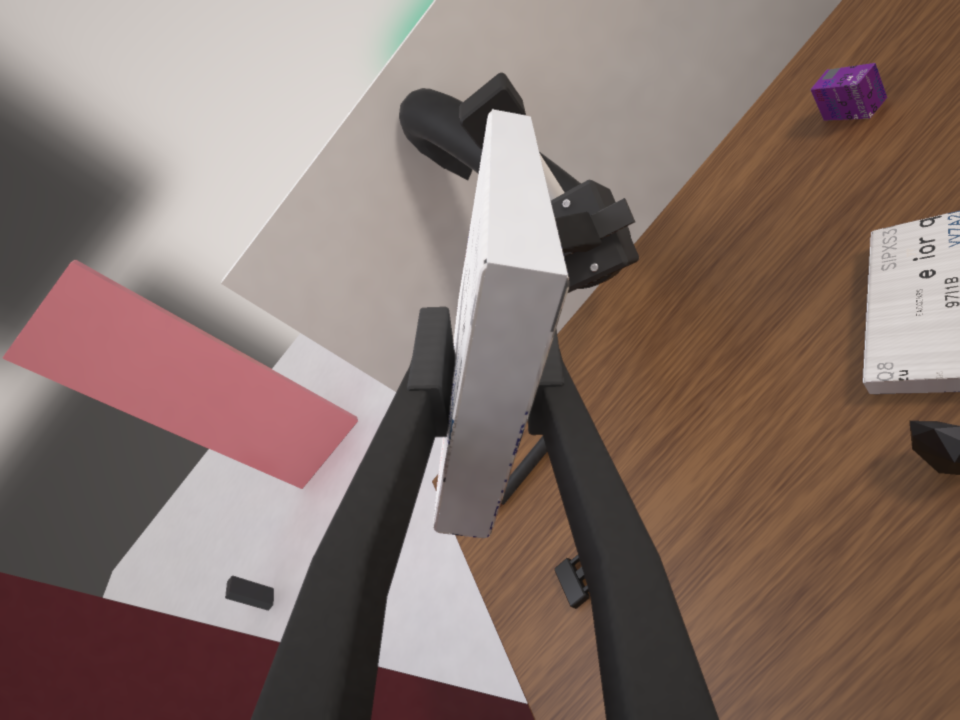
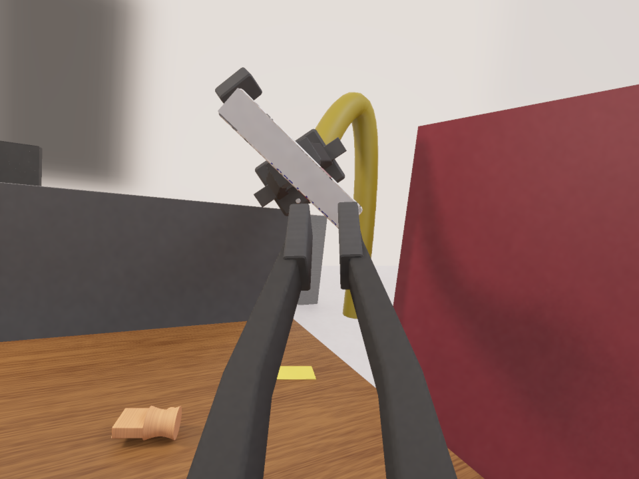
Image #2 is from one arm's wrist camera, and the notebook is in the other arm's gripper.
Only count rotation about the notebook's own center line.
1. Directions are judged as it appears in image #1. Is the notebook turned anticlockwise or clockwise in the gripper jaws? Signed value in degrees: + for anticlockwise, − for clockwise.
-12.9
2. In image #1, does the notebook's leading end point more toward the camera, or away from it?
Away
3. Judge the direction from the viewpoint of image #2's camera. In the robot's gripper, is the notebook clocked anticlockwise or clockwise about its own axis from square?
Anticlockwise
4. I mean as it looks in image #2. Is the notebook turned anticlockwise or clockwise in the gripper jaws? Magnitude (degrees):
Anticlockwise, 12.9°
